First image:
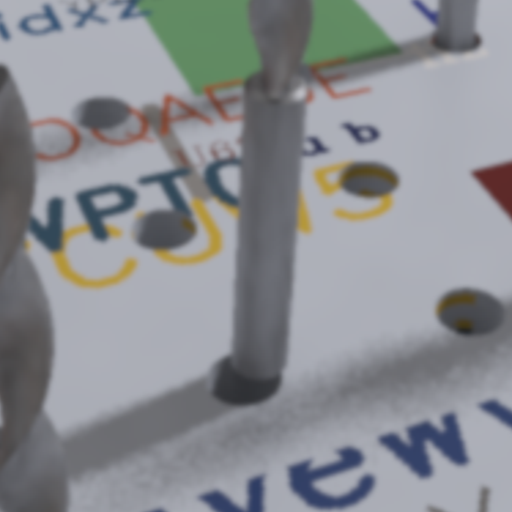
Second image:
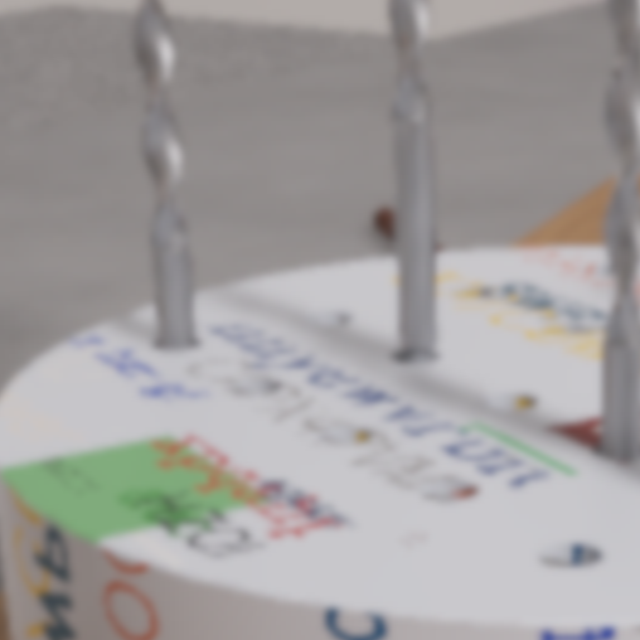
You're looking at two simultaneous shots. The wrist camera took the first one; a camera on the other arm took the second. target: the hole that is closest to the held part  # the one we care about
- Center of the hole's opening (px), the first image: (244, 378)
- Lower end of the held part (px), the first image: (259, 363)
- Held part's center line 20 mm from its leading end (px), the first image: (270, 173)
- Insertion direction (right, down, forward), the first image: [-0.05, 0.85, 0.52]
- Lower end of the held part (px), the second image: (418, 347)
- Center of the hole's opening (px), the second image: (415, 356)
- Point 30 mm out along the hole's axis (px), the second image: (407, 107)
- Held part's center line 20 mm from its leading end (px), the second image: (413, 184)
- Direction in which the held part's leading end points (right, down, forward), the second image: [0.01, 0.88, 0.48]
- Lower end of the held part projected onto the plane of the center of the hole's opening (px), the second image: (419, 359)
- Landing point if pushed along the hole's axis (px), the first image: (259, 375)

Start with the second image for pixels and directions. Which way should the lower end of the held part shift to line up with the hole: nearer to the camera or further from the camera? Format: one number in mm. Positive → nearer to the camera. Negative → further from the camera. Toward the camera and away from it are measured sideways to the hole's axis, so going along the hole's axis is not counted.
-1.2

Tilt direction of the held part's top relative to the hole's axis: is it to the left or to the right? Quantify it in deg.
0°

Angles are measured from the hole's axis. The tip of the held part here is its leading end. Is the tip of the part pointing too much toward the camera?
No

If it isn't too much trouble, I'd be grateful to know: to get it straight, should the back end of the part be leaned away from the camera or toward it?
Away
